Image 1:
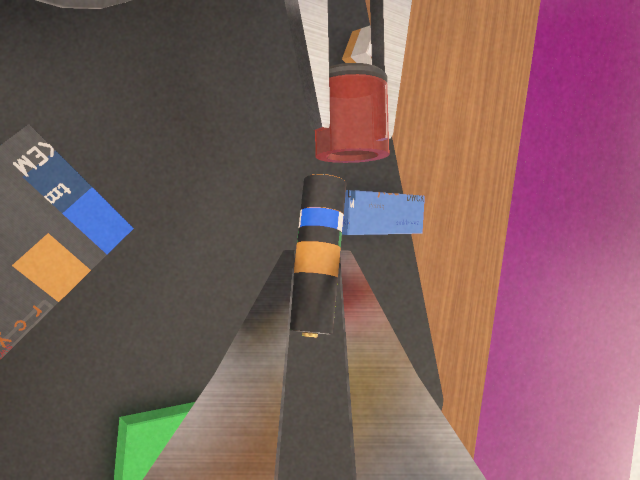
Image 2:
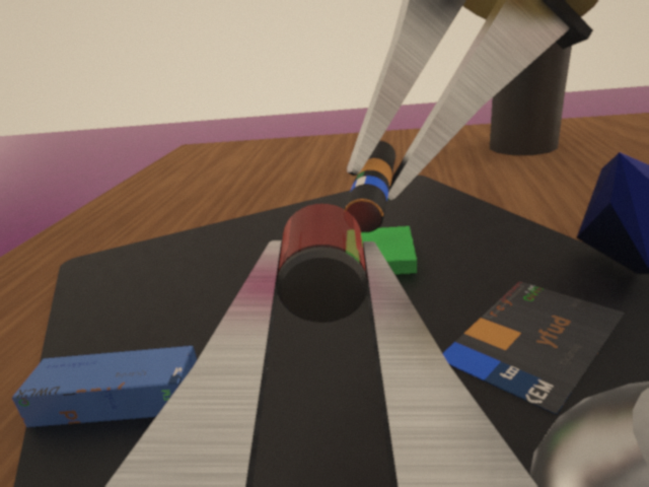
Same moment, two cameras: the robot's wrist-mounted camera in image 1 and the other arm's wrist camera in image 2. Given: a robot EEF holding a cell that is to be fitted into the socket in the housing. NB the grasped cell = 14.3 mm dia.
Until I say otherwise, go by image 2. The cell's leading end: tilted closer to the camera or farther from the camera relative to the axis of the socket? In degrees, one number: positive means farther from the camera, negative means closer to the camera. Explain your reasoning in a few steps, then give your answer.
Leading end at (363, 217)
50 mm back along its center line: (379, 155)
If it were straight, that would be at (355, 162)
The difference has a component of 6.2 px closer to the camera
At about 2.13 px/mm, that's 6.2 / 2.13 = 2.9 mm
Its tail end leans asin(2.9 / 50) = 3° that way, so its leading end points farther from the camera
=> 3
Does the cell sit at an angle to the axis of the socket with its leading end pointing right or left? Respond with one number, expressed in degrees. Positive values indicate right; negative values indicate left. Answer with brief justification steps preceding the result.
Leading end at (363, 217)
50 mm back along its center line: (379, 155)
If it were straight, that would be at (355, 162)
The difference has a component of 24.6 px right
At about 2.28 px/mm, that's 24.6 / 2.28 = 10.8 mm
Its tail end leans asin(10.8 / 50) = 12° that way, so its leading end points left
=> -12
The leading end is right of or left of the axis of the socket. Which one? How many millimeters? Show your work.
Leading end at (363, 217), socket at (322, 238)
Gap along the axis ≈ 10.2 mm
Pushed straight in, it lands at (365, 231)
Its miss has a component of 43.6 px right
Scale that way ≈ 2.97 px/mm
Offset = 43.6 / 2.97 = 14.7 mm
=> 14.7 mm right
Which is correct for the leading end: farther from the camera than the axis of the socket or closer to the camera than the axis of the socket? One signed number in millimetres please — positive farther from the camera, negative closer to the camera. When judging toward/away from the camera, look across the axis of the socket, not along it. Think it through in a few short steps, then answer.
Image 2: leading end at (363, 217), socket at (322, 238)
Image 1: leading end at (325, 180), socket at (352, 156)
Let g be the gap along the axis, d the offset away from image 2's camera, and s the offset to the right in image 2
s ≈ 14.7 mm
In image 2 it looks 7.6 mm out along the axis: 0.52 g - 0.85 d + 0.07 s = 7.6
In image 1 it looks 7.8 mm out along the axis: 0.98 g + 0.13 d - 0.14 s = 7.8
Solving: g = 10.3 mm, d = -1.5 mm
=> -1.5
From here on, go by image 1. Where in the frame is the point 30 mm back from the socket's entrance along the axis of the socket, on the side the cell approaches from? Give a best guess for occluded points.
(354, 239)
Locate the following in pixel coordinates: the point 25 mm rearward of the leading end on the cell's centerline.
(317, 254)
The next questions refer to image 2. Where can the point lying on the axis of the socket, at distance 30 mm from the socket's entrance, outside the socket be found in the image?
(322, 198)
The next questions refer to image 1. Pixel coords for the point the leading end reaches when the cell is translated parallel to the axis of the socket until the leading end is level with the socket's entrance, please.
(324, 150)
